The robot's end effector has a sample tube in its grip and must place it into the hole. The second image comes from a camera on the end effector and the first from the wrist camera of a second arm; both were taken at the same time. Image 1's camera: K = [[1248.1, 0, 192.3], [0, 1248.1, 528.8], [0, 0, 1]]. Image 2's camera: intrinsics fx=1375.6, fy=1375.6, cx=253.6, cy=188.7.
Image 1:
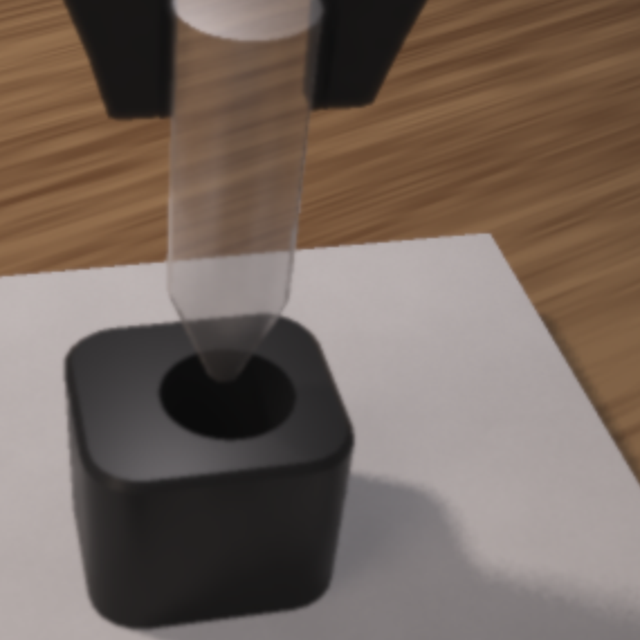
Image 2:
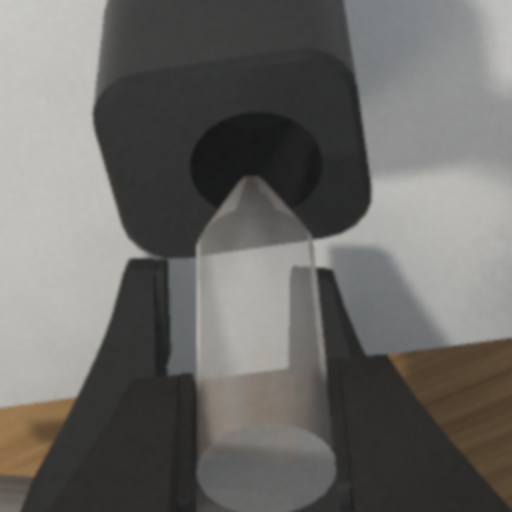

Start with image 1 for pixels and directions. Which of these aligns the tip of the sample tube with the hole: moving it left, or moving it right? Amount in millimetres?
Right, 0.7 mm
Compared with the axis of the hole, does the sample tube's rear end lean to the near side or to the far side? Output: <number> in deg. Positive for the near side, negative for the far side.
+1
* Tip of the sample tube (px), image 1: (223, 372)
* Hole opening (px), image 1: (227, 393)
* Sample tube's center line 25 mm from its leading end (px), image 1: (233, 216)
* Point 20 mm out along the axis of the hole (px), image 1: (234, 275)
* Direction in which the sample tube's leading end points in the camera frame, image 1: [-0.03, 0.66, 0.75]
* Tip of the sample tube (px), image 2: (251, 186)
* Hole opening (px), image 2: (256, 166)
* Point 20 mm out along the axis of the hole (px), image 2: (260, 256)
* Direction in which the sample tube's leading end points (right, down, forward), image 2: [-0.03, -0.62, 0.78]
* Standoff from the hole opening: 4.2 mm
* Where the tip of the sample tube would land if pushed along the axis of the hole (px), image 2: (251, 169)
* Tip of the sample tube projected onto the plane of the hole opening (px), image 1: (221, 395)
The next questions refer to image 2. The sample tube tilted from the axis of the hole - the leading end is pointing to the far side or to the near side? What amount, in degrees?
Near side, 1 deg
